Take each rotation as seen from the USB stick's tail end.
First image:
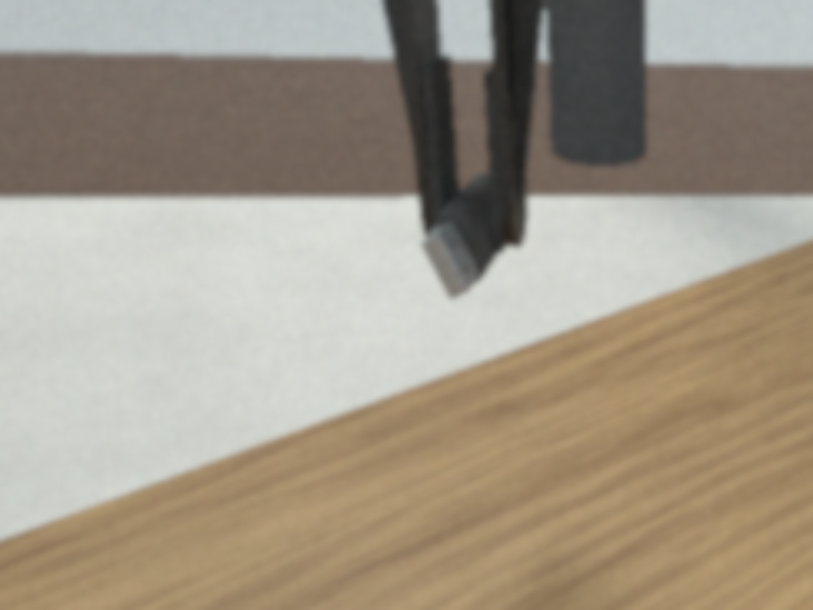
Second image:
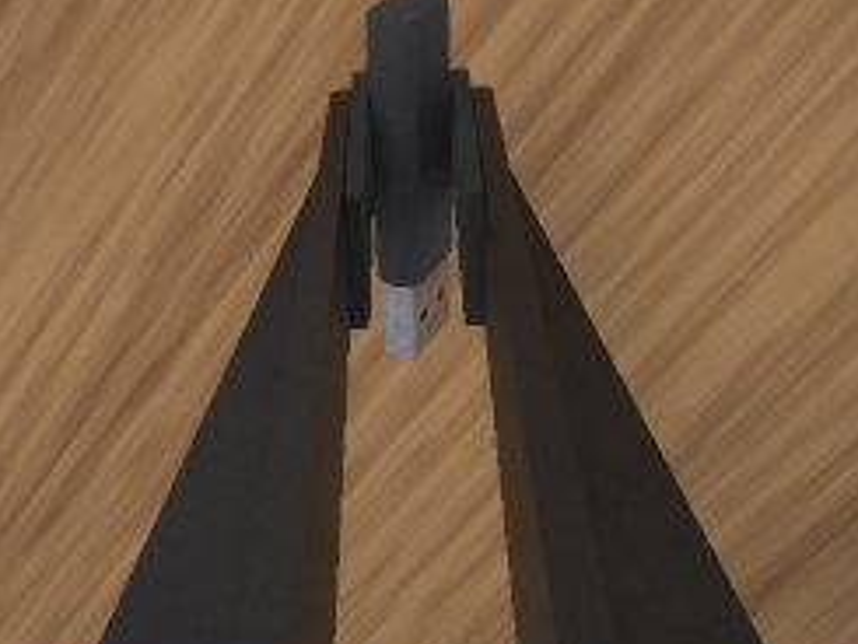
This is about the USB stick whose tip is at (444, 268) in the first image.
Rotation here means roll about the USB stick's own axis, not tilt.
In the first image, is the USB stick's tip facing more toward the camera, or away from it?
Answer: Toward
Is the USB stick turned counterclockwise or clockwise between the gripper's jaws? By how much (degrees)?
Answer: Clockwise, 26°
